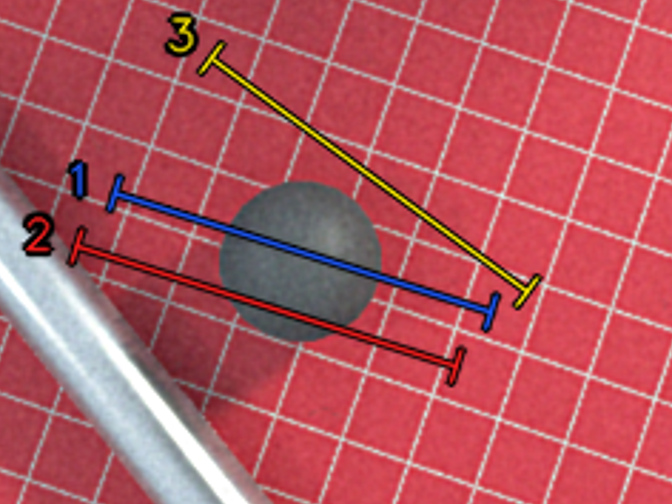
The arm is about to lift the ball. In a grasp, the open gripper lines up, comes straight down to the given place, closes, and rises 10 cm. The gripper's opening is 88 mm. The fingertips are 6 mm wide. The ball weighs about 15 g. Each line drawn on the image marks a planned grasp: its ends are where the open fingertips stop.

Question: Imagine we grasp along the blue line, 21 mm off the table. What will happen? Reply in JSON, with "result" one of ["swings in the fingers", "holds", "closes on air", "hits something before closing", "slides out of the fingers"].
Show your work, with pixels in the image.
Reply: Open fingertips: (114, 193) and (490, 312)
Way in: clear.
The fingers overlap it by 15 mm from their tips.
Width at the pads: 34 mm
Once gripped, the pads press on it about 10° from head-on.
Weight: about 15 g
Center of mass: (301, 260), 2 mm horizontally from the middle of where it's gripped
The pads can hold that.
Answer: {"result": "holds"}
